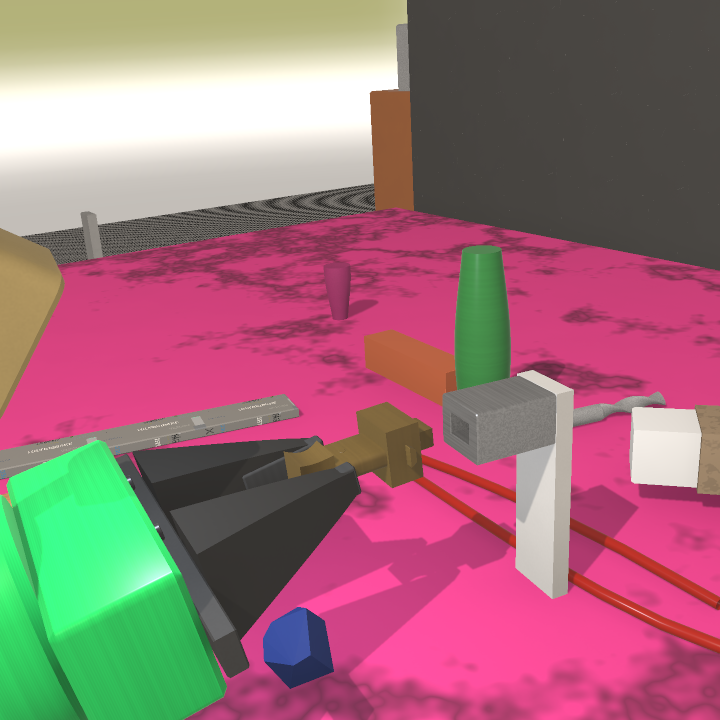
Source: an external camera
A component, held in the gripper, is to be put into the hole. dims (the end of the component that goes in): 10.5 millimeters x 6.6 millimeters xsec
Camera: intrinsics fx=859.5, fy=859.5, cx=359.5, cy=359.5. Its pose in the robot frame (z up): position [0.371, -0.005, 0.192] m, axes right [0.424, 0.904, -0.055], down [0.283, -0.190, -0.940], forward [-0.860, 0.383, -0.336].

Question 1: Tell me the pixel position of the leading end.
(425, 431)

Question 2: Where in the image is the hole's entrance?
(459, 428)

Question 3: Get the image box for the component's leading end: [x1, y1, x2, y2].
[416, 418, 433, 445]

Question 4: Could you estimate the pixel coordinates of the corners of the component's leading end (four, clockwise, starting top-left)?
(416, 418), (432, 428), (433, 445), (418, 434)

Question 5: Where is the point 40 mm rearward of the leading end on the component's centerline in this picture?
(317, 468)

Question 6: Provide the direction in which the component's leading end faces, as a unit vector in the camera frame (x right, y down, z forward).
[0.88, -0.26, 0.39]

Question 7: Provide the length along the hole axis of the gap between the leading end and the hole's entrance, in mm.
10.9 mm

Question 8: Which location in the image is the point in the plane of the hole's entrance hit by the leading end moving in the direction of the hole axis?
(453, 424)

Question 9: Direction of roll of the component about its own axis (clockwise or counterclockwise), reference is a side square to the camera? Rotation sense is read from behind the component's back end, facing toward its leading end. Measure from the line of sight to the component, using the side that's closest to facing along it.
clockwise

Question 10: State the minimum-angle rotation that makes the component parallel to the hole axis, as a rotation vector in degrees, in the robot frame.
[-4, 0, -2]

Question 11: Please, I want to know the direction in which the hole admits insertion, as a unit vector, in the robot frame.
[0.00, 1.00, 0.00]

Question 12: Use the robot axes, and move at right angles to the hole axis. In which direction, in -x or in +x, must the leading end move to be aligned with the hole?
+x

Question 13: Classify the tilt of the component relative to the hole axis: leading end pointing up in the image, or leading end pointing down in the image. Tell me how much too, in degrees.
up, 4 degrees

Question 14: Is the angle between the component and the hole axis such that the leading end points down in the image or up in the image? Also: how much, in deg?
up, 4 degrees

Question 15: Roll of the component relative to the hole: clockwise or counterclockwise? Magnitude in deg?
0 degrees

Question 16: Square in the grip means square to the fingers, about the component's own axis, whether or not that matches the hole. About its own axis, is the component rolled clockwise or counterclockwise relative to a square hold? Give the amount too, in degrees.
0 degrees
